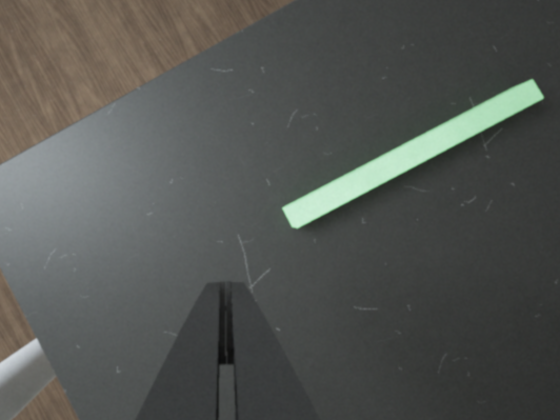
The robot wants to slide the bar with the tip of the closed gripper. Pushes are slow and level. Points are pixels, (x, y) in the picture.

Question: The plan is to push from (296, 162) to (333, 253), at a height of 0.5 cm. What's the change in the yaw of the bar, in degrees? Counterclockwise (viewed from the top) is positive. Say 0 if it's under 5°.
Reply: 25

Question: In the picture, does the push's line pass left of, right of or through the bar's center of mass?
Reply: Left of it

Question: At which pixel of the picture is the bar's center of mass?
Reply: (410, 153)

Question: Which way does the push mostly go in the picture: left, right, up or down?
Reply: down
